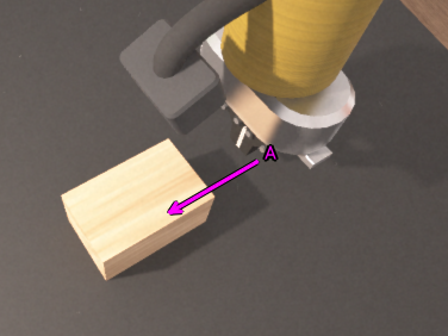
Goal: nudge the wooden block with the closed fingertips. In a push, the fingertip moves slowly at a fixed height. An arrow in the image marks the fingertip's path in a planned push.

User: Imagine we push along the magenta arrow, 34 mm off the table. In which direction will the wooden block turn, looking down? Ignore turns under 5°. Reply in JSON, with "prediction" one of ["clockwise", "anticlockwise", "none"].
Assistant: {"prediction": "clockwise"}
